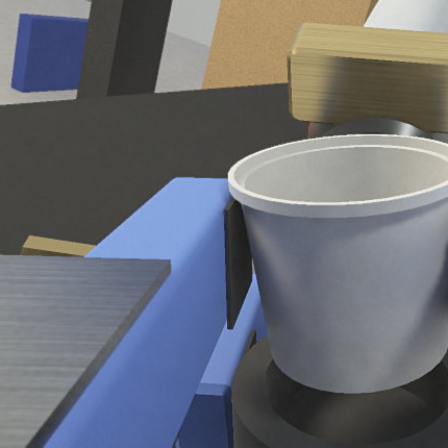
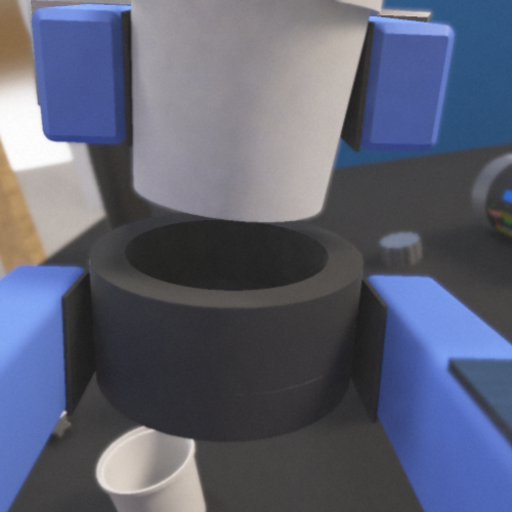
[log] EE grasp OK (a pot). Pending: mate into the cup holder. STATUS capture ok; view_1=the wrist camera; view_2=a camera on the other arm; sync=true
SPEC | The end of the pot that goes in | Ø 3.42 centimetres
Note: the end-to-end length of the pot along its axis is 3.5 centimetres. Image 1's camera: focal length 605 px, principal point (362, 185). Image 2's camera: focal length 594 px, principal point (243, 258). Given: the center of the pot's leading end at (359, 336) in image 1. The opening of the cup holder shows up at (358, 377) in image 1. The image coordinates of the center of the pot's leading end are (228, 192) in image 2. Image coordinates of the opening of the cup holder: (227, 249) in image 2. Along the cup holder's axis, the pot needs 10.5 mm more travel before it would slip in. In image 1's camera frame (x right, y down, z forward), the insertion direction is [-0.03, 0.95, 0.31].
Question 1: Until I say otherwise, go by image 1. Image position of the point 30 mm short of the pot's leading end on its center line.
(350, 189)
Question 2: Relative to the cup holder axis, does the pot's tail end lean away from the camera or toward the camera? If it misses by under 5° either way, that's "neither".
neither
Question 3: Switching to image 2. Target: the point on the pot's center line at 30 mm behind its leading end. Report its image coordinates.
(249, 16)
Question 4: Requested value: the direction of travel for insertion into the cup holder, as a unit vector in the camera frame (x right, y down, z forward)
[-0.04, 0.93, 0.35]
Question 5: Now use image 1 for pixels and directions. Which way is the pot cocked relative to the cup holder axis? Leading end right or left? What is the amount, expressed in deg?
Right, 5°
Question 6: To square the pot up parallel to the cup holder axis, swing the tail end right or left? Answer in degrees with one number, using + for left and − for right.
-5
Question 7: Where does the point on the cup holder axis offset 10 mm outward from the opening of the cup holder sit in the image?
(360, 333)
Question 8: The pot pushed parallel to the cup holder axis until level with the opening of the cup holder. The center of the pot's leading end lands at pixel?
(358, 382)
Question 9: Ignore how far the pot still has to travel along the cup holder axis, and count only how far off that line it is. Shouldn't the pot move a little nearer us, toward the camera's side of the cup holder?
No
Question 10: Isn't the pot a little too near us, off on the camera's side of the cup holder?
Yes
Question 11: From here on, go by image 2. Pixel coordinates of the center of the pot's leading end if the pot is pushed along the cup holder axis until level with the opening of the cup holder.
(227, 246)
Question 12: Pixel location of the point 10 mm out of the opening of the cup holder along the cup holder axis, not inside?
(228, 197)
